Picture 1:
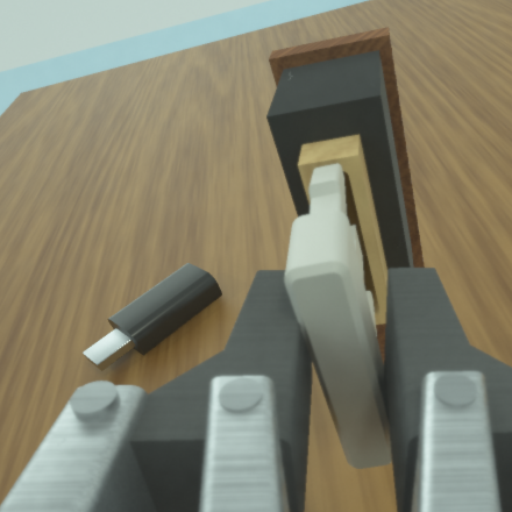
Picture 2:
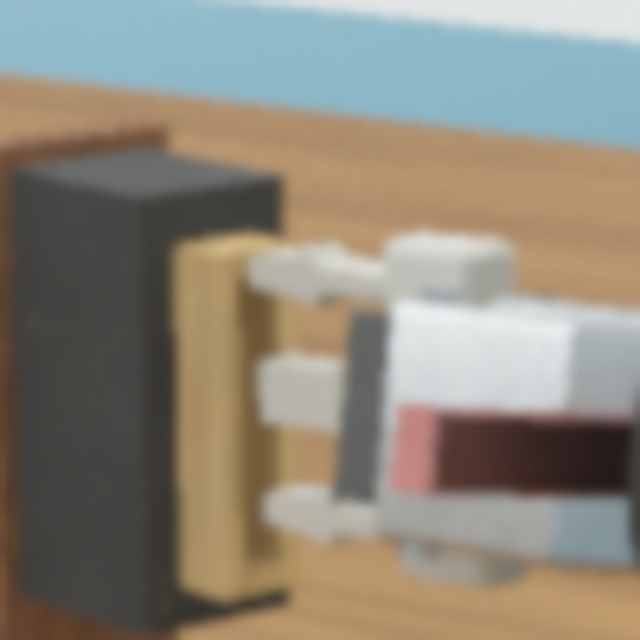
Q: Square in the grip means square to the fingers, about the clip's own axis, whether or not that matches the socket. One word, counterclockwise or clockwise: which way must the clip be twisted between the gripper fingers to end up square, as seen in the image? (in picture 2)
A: clockwise
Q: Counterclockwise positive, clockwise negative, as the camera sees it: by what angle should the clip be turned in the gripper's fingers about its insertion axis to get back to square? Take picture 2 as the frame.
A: -11°
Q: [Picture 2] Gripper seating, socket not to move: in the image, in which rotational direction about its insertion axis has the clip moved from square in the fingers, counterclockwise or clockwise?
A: Counterclockwise
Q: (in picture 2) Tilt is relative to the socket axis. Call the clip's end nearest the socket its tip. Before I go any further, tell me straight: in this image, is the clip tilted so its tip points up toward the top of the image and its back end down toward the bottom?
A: No
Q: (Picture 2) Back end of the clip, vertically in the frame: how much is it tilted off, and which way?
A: 5°, up
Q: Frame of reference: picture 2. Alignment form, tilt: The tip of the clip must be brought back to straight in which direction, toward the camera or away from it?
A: The tip must be brought back 2° away from the camera.
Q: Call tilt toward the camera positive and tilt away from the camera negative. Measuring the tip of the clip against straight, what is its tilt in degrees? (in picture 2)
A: +2°
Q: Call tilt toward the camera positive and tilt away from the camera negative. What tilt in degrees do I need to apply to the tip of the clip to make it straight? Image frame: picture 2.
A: -2°
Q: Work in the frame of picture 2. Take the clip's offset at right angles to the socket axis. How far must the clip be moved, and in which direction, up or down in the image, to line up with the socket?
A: 4 mm down
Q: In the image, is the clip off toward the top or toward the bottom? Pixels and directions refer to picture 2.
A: Top
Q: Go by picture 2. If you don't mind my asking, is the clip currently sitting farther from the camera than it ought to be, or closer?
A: closer
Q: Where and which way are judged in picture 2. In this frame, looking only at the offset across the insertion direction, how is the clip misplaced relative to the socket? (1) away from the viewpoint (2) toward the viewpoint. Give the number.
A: 2
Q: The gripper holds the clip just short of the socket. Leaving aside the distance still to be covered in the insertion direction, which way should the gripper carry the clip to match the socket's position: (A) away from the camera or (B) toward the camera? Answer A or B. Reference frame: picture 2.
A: A
